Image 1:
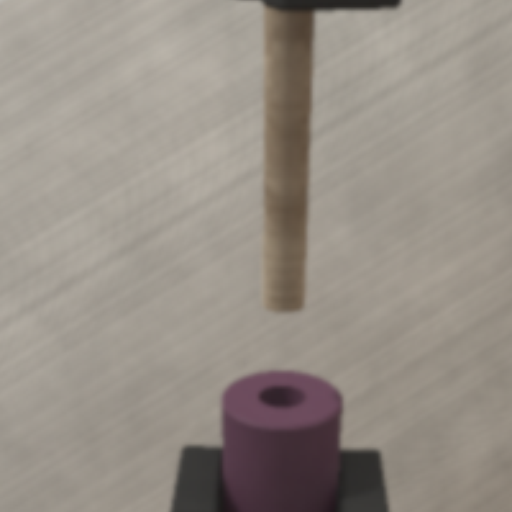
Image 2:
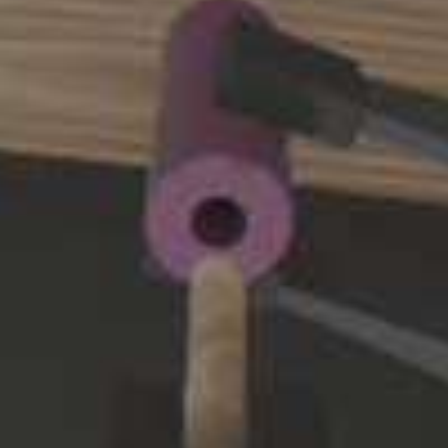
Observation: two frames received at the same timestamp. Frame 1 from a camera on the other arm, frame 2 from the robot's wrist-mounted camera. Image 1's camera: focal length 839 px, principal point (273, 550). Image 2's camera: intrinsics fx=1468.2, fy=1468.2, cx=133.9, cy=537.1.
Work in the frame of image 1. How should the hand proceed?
It's lined up and straight, so push it straight in.
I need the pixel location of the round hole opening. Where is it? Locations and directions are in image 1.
(282, 396)
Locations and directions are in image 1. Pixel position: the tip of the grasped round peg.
(283, 304)
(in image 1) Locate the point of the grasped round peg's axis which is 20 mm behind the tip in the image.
(287, 132)
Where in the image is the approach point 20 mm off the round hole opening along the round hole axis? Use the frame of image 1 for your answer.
(284, 248)
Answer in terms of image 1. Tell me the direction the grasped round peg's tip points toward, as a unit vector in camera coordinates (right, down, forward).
[-0.01, 0.79, 0.61]
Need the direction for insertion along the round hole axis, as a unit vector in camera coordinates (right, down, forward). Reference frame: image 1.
[-0.01, 0.79, 0.61]
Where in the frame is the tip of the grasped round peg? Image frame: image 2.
(217, 279)
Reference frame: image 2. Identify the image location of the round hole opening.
(218, 223)
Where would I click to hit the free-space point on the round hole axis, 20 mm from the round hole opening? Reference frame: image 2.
(216, 314)
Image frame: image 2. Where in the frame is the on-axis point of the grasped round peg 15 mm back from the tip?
(216, 355)
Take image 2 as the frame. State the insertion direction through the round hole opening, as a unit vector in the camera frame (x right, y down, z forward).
[0.05, -0.63, 0.77]
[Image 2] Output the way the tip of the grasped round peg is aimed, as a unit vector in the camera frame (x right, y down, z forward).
[0.05, -0.63, 0.77]
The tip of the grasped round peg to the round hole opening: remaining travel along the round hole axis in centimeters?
1.29 cm
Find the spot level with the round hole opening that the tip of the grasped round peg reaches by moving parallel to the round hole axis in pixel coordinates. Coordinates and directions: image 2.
(218, 223)
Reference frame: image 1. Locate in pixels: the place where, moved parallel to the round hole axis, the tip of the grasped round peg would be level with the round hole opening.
(282, 396)
